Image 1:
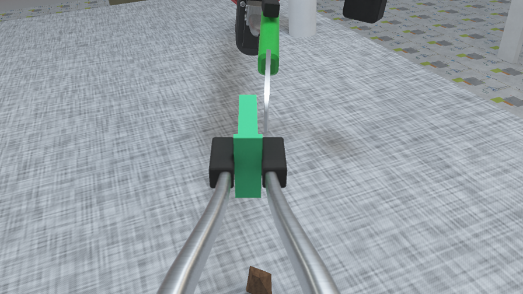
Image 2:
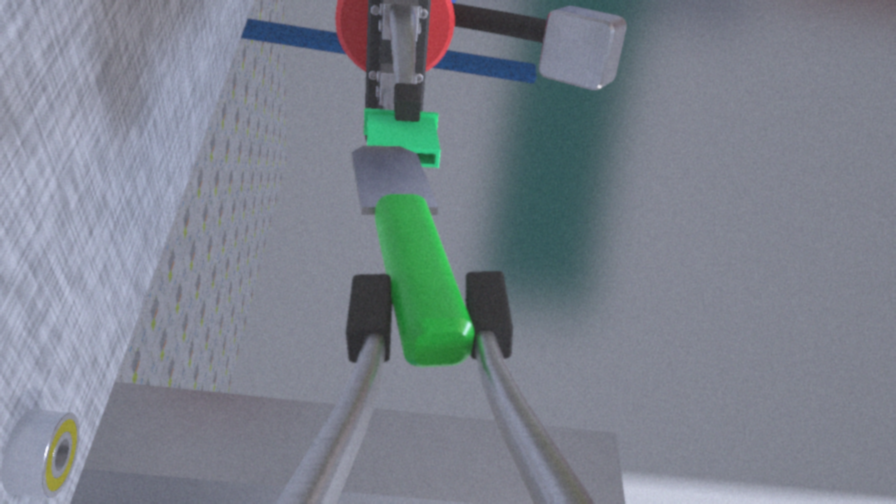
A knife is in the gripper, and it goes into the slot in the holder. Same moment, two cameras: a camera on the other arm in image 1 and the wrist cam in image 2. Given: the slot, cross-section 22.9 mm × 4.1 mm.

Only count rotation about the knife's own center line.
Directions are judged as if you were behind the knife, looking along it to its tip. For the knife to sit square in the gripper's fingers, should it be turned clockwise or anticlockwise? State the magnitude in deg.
5° anticlockwise
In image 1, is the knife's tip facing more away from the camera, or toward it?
Toward
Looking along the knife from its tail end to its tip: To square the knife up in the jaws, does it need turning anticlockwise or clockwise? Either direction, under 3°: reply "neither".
Anticlockwise
